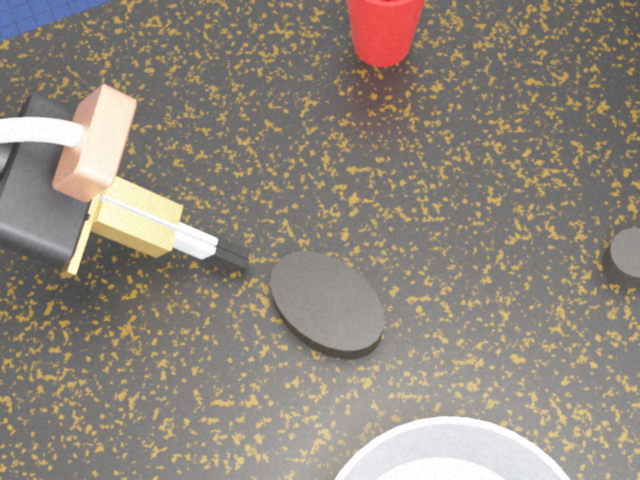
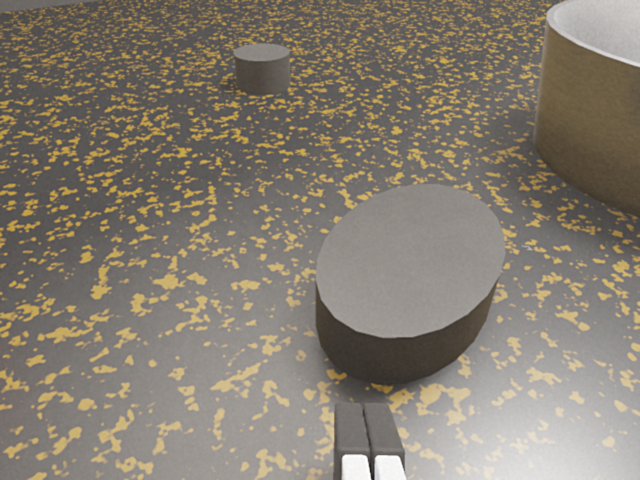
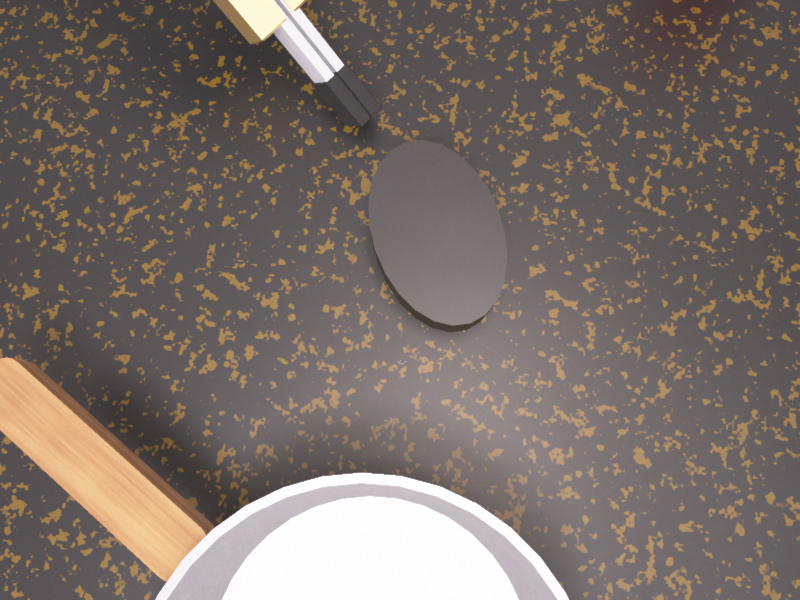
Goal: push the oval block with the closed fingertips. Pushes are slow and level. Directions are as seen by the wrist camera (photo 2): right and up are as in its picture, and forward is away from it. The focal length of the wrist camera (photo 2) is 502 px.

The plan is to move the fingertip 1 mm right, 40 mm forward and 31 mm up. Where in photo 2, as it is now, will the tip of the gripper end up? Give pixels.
[354, 302]

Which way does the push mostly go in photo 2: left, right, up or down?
up

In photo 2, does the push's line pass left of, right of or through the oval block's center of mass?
Left of it

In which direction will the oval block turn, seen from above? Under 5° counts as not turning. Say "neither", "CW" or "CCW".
CW
